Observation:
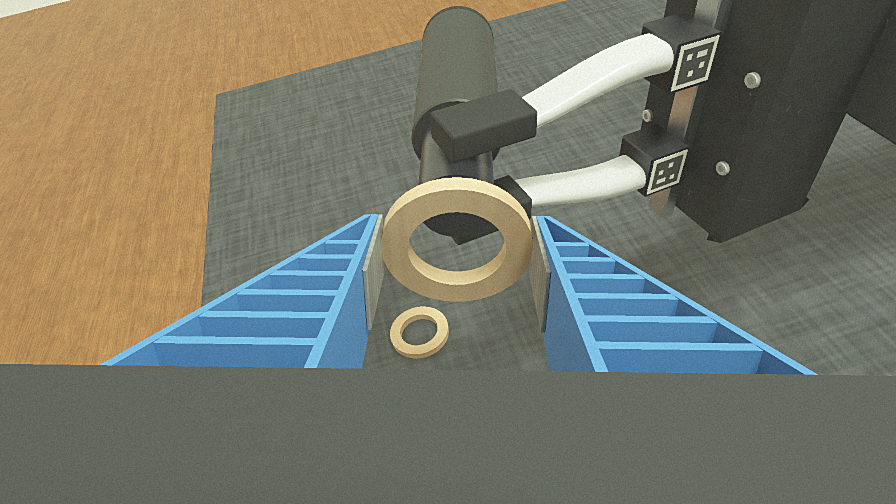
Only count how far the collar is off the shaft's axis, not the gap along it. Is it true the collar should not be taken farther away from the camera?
No
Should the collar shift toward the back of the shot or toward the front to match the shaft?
Toward the back
